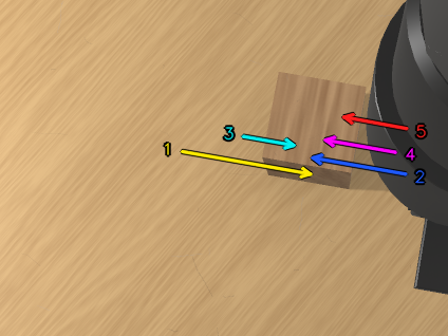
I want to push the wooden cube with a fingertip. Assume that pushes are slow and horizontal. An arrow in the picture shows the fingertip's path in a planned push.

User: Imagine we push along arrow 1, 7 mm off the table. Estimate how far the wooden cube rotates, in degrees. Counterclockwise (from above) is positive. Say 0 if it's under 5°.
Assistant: 36
